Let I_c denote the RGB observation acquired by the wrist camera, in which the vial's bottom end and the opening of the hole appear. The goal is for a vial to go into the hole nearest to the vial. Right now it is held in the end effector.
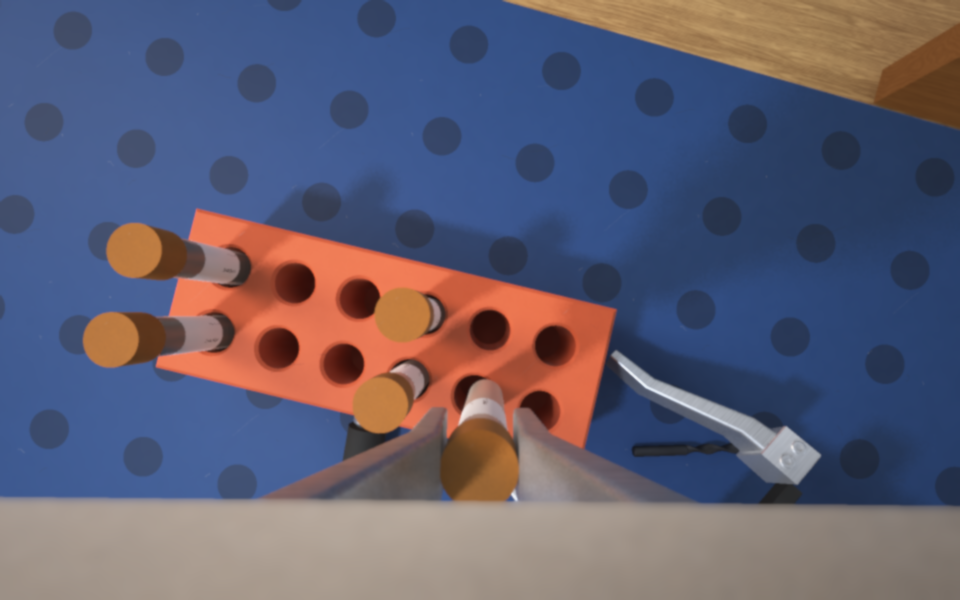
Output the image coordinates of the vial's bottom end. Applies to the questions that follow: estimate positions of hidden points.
[485, 396]
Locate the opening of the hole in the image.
[474, 396]
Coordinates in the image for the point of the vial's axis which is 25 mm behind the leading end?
[484, 408]
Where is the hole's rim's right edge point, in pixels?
[495, 396]
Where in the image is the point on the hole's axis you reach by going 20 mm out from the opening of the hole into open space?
[472, 406]
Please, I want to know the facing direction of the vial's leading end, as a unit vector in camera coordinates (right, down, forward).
[0.02, 0.04, 1.00]
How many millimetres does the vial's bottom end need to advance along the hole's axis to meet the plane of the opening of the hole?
Hard to tell from nearly end-on: roughly 0 to 13 mm. A look from the side would help.
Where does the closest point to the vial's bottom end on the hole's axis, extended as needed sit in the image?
[474, 396]
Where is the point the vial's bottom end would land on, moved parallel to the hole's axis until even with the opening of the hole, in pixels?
[485, 396]
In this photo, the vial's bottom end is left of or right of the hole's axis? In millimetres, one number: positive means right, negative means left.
4.8
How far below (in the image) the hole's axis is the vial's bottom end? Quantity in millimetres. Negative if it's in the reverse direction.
0.0
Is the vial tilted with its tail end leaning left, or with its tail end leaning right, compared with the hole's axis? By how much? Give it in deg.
1° left
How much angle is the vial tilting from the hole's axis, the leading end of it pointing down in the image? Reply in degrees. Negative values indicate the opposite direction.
1
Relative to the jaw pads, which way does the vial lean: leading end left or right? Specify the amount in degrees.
1° right
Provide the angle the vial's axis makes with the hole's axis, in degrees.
1
